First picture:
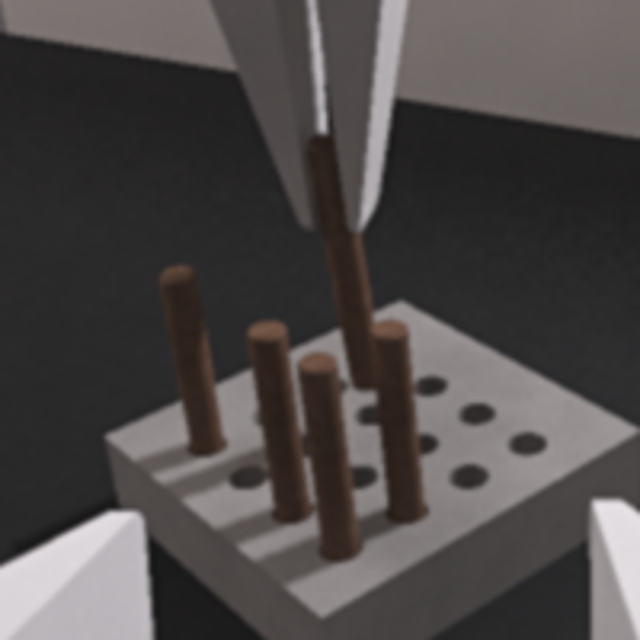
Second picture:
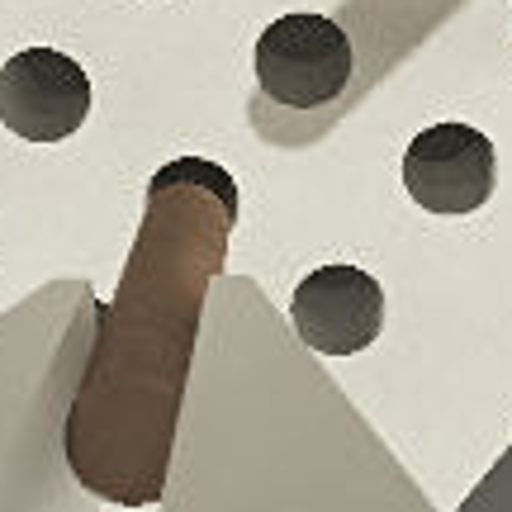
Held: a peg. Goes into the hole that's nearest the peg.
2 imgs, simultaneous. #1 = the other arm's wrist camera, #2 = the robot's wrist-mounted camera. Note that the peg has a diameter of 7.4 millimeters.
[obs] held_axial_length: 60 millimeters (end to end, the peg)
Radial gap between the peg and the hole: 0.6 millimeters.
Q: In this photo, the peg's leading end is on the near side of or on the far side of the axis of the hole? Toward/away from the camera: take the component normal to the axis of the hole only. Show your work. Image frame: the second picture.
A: The second picture: tip at x=185, y=225, hole at x=191, y=203
The first picture: tip at x=367, y=382, hole at x=372, y=414
Let g be the gap along the axis, d the offset away from the second picture's camera, and s the offset to the right in the second picture
s ≈ -0.1 mm
In the second picture it looks 1.9 mm out along the axis: 0.3 g + 0.95 d = 1.9
In the first picture it looks 7.0 mm out along the axis: 0.84 g + 0.47 d + 0.28 s = 7.0
Solving: g = 8.8 mm, d = -0.8 mm
Final answer: Near side
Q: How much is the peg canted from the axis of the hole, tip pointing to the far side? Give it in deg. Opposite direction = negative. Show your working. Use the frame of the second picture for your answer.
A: If it were straight, the peg would be seen about 18° from end-on
It's seen about 11° from end-on
Its tail end leans 18 - 11 = 7° to the near side, so its tip points to the far side
Final answer: 7
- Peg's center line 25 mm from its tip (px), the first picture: x=351, y=289
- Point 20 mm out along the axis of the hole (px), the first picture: x=364, y=337
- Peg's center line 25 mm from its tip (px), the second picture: x=169, y=292
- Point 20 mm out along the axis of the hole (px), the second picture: x=177, y=278
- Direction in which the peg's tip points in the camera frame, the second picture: [0.01, -0.07, 1.00]
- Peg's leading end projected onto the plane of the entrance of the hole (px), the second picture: x=191, y=194
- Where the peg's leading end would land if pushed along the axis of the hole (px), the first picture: x=371, y=417
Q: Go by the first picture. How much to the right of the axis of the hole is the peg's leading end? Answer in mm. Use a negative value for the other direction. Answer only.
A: -0.3
